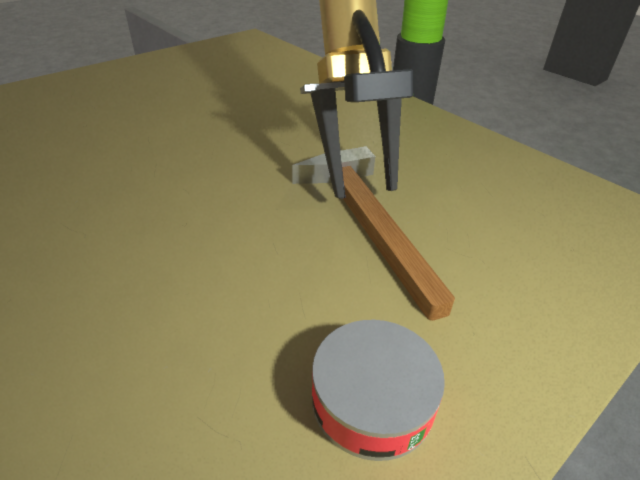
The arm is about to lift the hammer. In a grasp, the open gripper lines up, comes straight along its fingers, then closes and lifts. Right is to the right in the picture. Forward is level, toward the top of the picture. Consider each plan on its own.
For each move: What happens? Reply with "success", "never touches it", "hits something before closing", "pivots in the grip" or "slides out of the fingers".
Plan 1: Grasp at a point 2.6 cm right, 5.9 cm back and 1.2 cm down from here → pivots in the grip
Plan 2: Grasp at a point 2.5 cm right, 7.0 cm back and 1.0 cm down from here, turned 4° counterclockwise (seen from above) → pivots in the grip
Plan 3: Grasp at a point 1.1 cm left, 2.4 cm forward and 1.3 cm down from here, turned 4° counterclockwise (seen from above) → success
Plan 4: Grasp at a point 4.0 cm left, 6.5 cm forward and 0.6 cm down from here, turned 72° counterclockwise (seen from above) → success
